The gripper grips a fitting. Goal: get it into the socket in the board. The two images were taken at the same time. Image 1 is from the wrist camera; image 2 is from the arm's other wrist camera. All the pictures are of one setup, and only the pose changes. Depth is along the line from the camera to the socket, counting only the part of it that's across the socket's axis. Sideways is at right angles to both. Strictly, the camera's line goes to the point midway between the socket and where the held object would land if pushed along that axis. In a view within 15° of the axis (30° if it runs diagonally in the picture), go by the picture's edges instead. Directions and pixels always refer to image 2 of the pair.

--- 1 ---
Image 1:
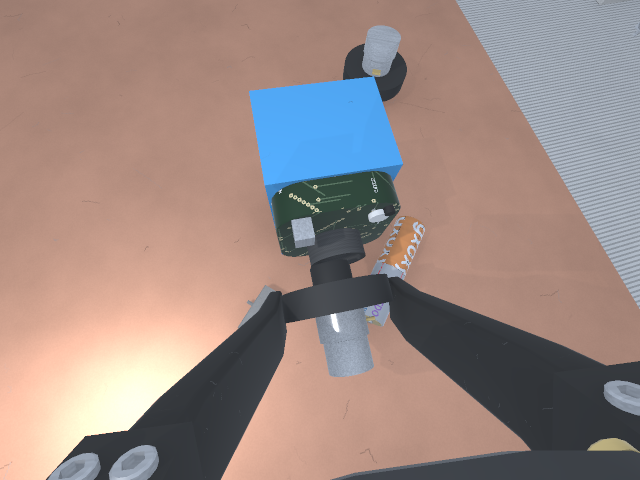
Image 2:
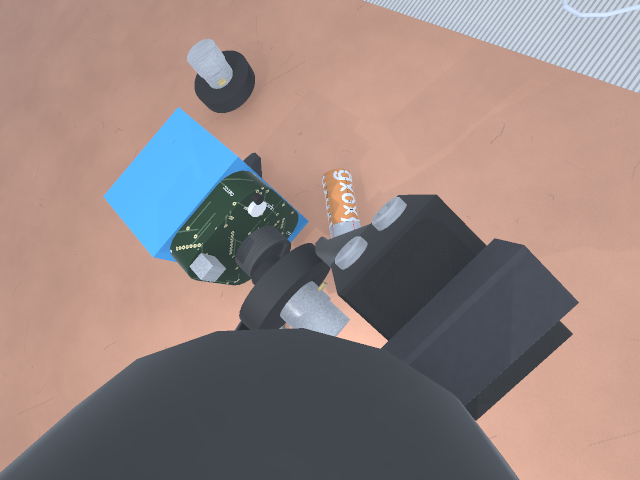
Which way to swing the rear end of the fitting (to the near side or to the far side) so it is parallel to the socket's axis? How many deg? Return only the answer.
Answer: 4 degrees to the near side

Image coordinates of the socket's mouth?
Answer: x=271, y=260

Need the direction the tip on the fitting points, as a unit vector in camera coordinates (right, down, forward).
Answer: [-0.73, -0.62, 0.28]

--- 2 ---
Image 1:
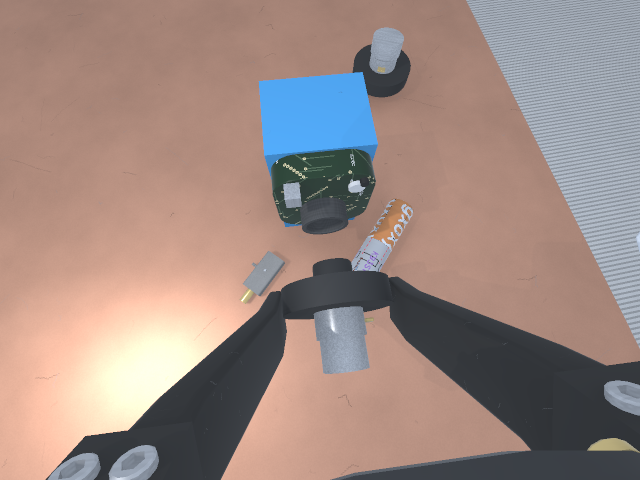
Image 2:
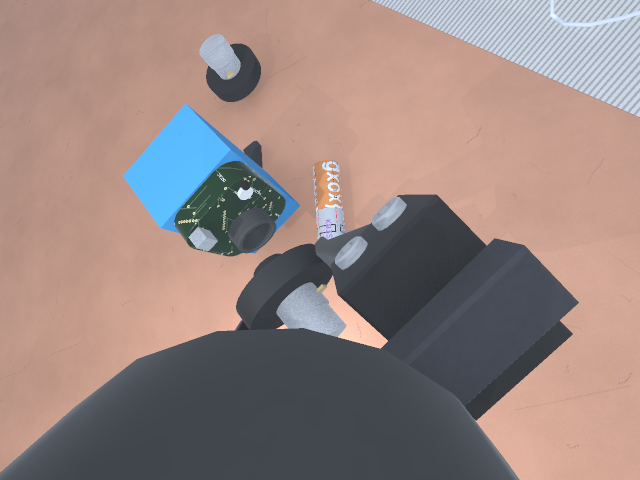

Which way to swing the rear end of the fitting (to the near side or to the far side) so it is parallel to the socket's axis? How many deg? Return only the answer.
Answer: 3 degrees to the far side

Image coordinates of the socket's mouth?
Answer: x=258, y=237

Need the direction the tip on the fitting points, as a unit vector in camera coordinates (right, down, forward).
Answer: [-0.64, -0.66, 0.38]
